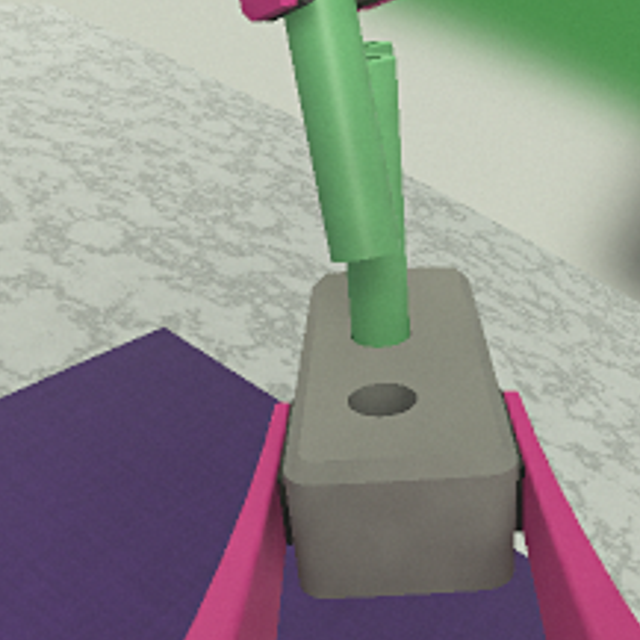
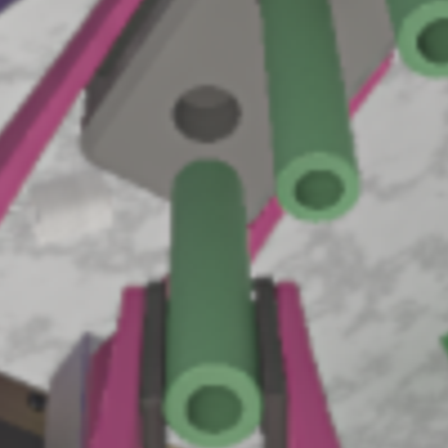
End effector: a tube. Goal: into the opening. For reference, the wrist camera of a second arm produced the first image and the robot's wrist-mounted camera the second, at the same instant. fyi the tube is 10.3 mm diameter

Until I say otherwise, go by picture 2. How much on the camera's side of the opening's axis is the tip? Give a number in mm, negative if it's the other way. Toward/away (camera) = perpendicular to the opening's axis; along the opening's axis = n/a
1.7
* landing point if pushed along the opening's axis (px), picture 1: [375, 395]
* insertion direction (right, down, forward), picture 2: [-0.02, -0.66, 0.75]
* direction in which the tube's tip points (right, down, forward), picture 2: [-0.02, -0.46, 0.89]

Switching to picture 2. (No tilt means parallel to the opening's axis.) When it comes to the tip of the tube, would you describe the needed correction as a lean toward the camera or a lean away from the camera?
Toward
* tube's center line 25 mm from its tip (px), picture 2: [209, 267]
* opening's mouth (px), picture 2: [206, 114]

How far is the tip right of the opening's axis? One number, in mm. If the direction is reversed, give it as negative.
-0.1
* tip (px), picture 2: [207, 191]
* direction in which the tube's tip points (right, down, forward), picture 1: [0.18, 0.94, 0.30]
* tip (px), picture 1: [366, 254]
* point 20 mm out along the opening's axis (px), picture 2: [207, 189]
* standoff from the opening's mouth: 22.9 mm
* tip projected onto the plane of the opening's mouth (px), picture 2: [206, 105]
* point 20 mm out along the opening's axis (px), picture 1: [374, 276]
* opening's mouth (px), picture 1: [382, 399]
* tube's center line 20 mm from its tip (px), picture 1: [340, 117]

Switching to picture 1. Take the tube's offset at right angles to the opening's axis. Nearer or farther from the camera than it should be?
farther

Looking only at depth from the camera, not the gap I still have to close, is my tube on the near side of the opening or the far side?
It's on the far side.
